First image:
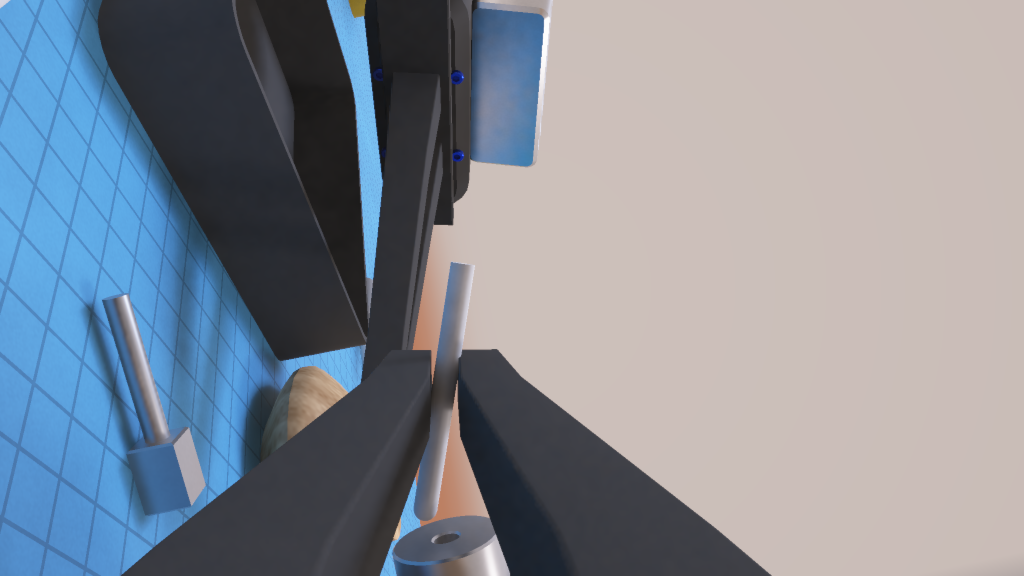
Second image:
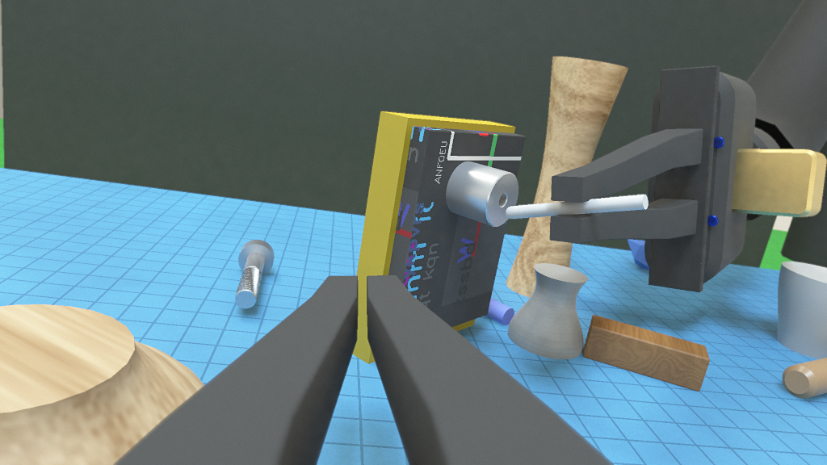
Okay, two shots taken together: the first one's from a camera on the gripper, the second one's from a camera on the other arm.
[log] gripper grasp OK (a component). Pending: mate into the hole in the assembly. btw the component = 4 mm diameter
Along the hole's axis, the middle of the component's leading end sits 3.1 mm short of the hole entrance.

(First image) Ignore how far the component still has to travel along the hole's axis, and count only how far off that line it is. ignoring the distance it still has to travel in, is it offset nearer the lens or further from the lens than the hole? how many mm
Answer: further from the lens, 2 mm
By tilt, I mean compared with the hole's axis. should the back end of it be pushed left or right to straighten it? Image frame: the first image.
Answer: left
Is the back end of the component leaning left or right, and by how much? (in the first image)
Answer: Right, 20°
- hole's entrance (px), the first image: [446, 537]
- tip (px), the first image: [423, 520]
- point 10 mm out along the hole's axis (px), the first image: [434, 480]
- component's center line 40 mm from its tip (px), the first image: [459, 286]
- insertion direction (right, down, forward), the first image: [0.19, 0.98, 0.08]
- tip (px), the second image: [506, 213]
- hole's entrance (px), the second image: [503, 200]
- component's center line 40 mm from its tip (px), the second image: [630, 203]
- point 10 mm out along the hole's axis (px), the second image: [529, 208]
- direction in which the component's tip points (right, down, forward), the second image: [-0.74, 0.05, 0.67]
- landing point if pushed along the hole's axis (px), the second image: [498, 210]
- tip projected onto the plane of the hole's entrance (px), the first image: [427, 537]
